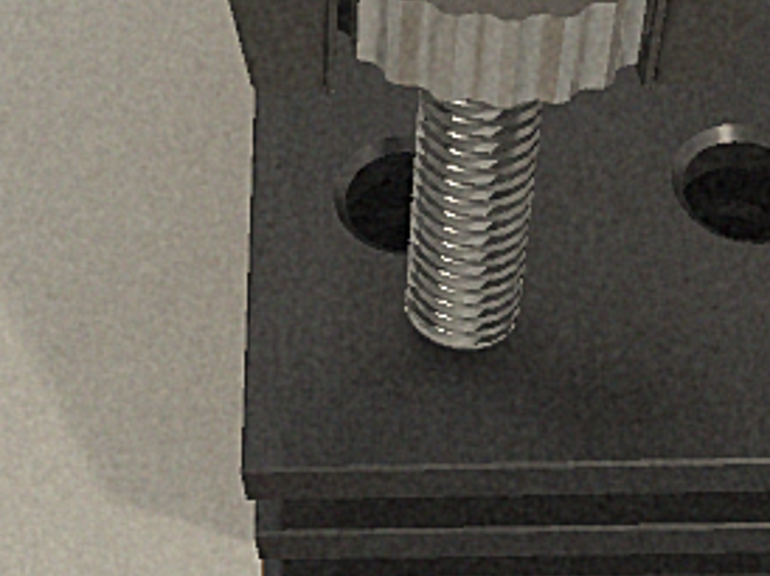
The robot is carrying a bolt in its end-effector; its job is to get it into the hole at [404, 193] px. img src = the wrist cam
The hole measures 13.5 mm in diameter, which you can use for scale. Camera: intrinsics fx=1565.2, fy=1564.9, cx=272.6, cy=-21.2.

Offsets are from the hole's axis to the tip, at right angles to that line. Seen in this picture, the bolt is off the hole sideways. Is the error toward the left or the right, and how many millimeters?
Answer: Toward the right, 5.9 mm
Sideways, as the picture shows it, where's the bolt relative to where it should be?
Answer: Too far right
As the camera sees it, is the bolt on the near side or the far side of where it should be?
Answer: the near side
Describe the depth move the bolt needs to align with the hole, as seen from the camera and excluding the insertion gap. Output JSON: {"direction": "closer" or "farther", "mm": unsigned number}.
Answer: {"direction": "farther", "mm": 16.1}
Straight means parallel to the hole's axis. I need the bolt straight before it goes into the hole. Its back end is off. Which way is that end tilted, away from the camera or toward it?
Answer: Away from the camera.
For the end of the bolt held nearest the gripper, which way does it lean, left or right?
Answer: right
